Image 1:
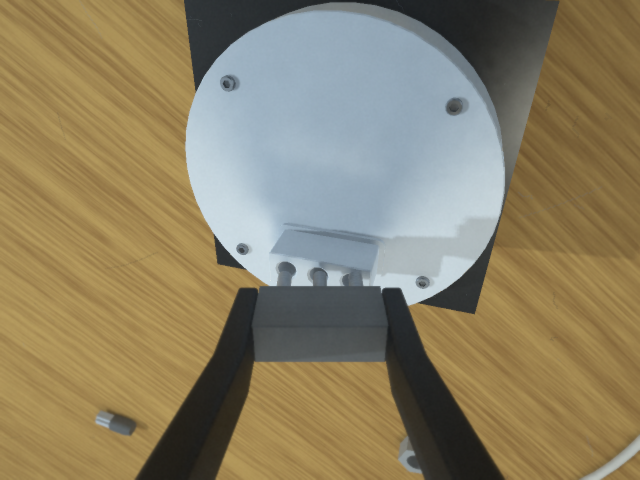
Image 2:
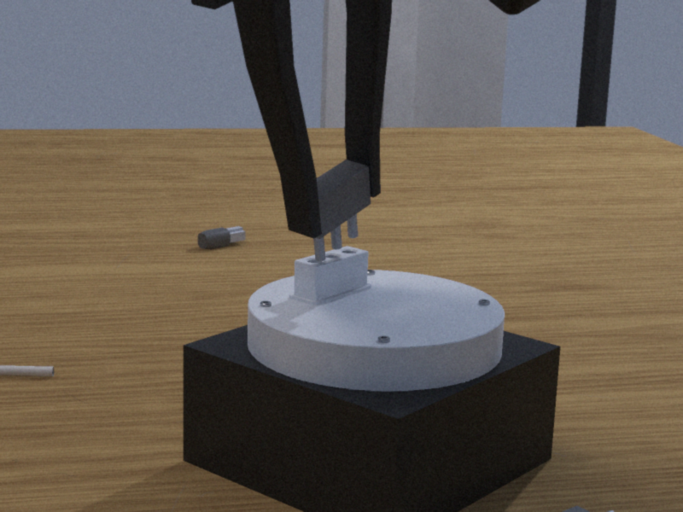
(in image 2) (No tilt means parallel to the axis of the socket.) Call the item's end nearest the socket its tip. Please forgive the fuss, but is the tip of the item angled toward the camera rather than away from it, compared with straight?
No
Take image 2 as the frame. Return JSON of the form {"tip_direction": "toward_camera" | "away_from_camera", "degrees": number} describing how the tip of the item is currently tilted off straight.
{"tip_direction": "away_from_camera", "degrees": 16}
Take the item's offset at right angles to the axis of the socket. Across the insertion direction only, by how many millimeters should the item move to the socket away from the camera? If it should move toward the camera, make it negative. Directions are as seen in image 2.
+4 mm
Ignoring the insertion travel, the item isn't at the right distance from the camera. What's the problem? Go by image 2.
It's too close to the camera.
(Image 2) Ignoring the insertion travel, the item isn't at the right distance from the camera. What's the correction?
Move it farther from the camera.
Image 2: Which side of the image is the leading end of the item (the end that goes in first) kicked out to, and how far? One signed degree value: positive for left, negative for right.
-6°
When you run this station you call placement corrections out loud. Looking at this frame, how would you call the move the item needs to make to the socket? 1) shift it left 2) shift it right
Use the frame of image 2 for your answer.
1
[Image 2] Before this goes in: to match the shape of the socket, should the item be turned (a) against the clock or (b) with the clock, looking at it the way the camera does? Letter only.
b
